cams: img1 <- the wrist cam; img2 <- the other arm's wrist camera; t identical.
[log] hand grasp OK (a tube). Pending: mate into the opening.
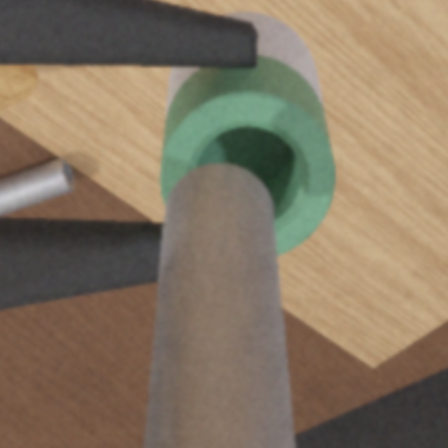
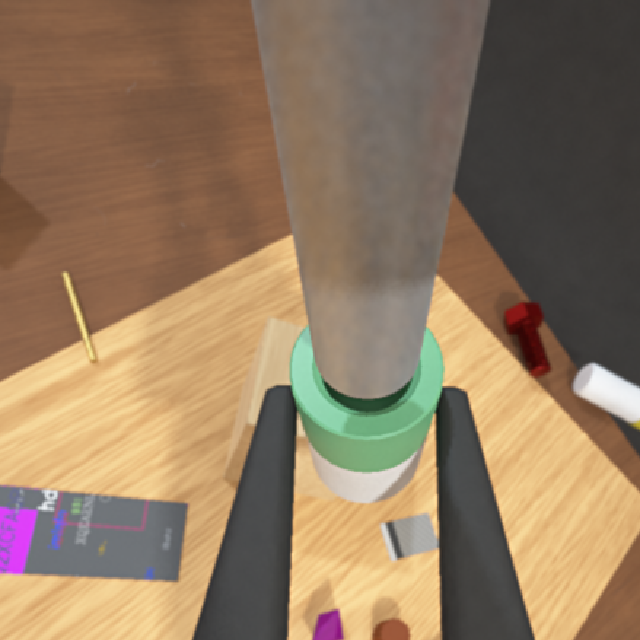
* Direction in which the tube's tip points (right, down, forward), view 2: [-0.02, 0.34, 0.94]
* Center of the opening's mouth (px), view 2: (367, 365)
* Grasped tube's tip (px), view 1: (219, 216)
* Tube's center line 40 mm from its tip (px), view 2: (370, 33)
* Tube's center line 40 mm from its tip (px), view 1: (219, 373)

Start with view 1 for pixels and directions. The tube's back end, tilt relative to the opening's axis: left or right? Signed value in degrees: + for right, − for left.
0
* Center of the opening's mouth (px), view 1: (247, 181)

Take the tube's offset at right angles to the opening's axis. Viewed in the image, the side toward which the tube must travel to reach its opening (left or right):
Right

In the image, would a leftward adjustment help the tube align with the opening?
No
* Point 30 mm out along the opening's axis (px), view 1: (252, 279)
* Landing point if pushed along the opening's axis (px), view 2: (366, 388)
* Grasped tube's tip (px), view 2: (367, 349)
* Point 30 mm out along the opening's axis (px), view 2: (368, 227)
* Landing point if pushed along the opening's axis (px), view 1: (219, 181)
